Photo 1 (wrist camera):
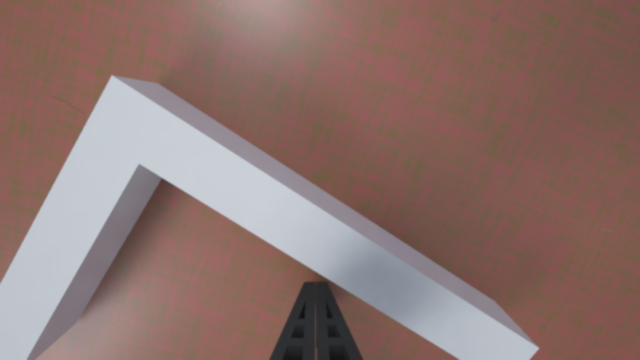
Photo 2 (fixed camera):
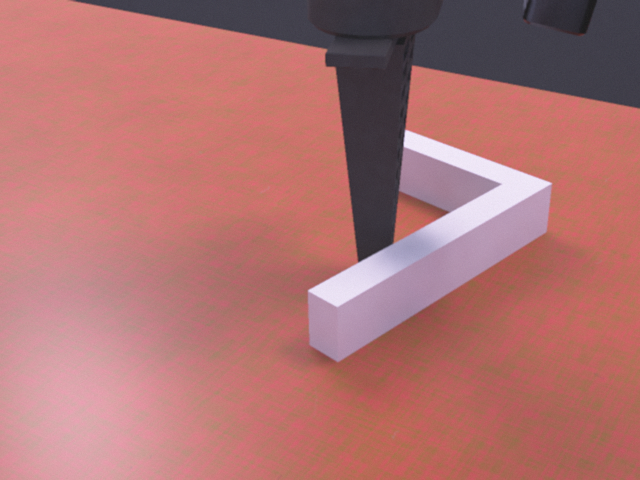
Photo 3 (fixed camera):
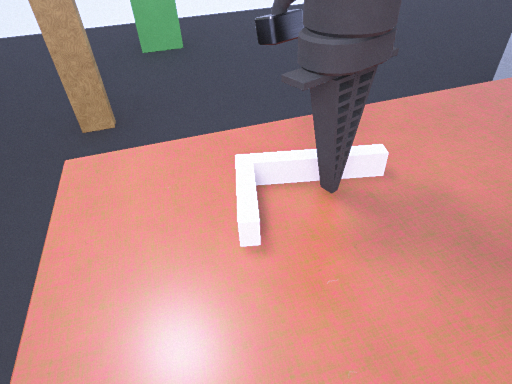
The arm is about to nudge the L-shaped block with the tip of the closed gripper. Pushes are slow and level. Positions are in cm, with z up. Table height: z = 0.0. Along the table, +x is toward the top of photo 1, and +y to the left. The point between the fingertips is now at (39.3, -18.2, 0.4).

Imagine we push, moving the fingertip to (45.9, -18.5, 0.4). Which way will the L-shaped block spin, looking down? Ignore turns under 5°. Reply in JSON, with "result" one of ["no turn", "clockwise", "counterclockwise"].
{"result": "counterclockwise"}

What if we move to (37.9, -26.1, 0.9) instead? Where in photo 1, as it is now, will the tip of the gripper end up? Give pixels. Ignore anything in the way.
(513, 336)
